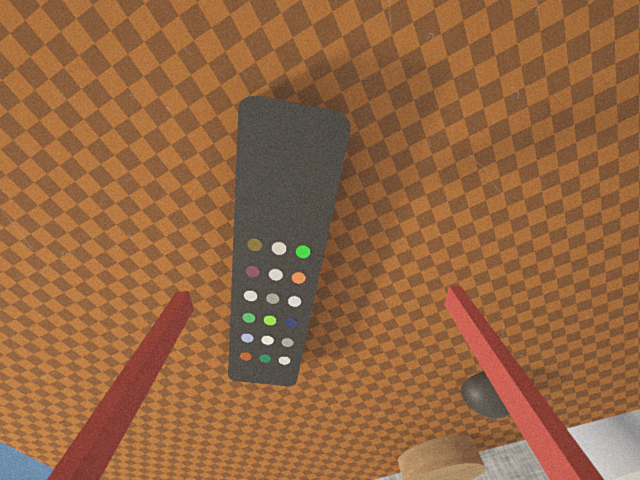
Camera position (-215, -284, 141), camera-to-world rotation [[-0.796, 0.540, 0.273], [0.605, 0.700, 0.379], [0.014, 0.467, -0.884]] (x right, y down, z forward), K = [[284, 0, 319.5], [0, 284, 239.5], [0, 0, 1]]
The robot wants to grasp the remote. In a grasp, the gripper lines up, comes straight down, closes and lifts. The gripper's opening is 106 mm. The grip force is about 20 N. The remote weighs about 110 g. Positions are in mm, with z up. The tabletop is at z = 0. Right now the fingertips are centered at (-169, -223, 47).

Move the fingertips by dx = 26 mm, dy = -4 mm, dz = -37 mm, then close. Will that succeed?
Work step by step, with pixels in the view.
Open fingertips: (179, 273) and (371, 269)
Their height above the table: 9 mm
Way in: clear.
The fingers overlap it by 9 mm from their tips.
Width at the pads: 46 mm
Once gripped, the pads press on it about 10° from head-on.
Weight: about 110 g
Center of mass: (277, 271), 2 mm horizontally from the middle of where it's gripped
The pads can hold that.
Answer: Yes.

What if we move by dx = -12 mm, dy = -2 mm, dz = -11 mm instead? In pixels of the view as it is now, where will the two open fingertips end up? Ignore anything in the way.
(216, 265) and (458, 260)

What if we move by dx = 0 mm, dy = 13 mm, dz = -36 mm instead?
(235, 270) and (429, 266)
